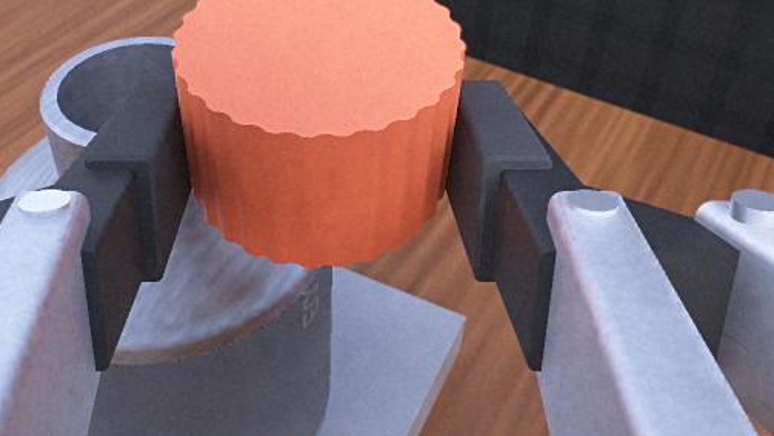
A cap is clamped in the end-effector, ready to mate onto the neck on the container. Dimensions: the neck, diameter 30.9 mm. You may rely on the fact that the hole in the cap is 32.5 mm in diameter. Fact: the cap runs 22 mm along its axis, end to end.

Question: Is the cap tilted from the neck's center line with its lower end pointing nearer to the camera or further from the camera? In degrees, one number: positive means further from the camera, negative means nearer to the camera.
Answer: 2.6
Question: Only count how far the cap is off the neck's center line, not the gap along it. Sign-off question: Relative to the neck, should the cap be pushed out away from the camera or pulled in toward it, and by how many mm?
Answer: Out away from the camera, 25.4 mm
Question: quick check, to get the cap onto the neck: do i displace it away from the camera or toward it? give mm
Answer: away from the camera, 25.4 mm
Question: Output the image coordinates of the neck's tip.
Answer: (136, 86)
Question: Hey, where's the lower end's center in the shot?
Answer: (318, 168)
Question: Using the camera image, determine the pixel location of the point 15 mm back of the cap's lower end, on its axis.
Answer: (318, 85)
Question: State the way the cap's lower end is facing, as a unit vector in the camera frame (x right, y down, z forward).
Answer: [0.00, 0.73, 0.69]
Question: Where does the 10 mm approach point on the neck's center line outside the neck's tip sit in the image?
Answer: (127, 33)
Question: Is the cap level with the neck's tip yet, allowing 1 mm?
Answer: Yes
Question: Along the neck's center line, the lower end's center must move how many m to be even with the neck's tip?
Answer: 0.0010 m
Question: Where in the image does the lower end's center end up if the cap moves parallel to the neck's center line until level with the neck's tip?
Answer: (318, 174)
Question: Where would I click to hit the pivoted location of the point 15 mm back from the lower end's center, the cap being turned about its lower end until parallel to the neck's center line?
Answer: (318, 82)
